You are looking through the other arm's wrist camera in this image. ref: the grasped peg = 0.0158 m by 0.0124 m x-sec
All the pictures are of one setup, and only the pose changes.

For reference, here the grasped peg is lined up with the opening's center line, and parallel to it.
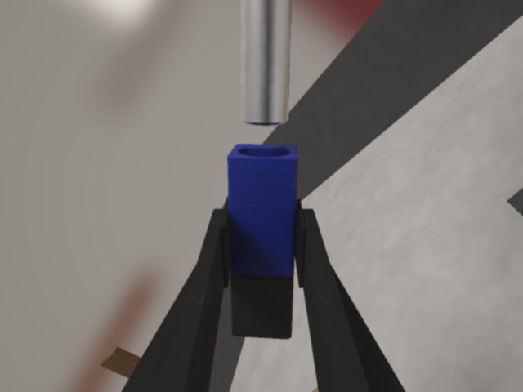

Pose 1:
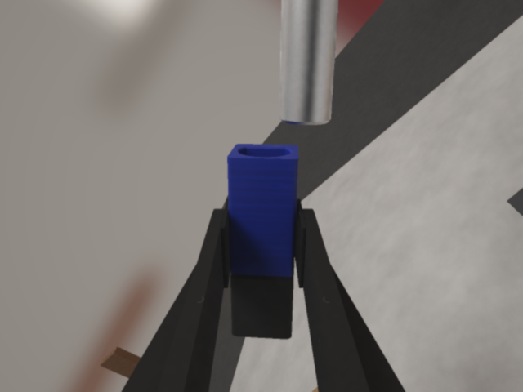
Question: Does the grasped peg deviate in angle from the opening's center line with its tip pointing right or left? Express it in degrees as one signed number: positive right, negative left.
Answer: 0
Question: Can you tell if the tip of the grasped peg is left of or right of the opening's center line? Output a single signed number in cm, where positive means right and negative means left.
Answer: 1.3
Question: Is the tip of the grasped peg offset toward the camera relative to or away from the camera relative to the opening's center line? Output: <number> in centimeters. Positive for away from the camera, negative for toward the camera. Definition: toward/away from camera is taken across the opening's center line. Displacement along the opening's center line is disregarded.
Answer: -1.1
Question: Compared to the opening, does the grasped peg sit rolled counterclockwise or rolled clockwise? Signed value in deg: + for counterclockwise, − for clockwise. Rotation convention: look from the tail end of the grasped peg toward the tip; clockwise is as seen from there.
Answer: 4
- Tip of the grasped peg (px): [304, 121]
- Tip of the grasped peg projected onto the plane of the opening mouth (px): [303, 158]
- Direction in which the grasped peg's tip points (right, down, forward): [-0.01, 0.94, 0.33]

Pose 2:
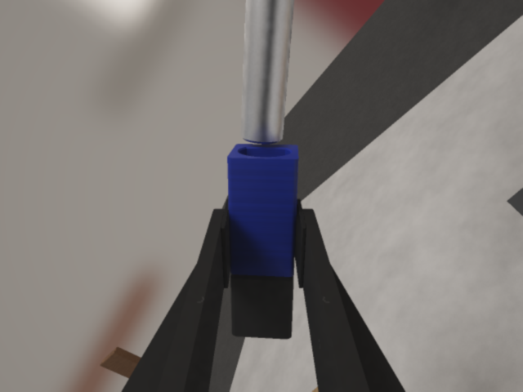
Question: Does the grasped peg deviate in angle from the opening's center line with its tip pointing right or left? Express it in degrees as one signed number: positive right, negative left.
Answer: -3
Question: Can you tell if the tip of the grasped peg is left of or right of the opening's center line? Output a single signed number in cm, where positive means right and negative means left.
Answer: -0.1
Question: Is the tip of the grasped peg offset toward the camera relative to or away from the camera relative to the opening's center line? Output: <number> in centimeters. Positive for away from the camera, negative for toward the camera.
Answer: 1.2
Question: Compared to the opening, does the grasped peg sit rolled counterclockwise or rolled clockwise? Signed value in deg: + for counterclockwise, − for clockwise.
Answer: 0
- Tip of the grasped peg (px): [261, 139]
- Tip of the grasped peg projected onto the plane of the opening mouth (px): [261, 144]
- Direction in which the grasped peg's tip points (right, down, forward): [-0.06, 0.92, 0.40]
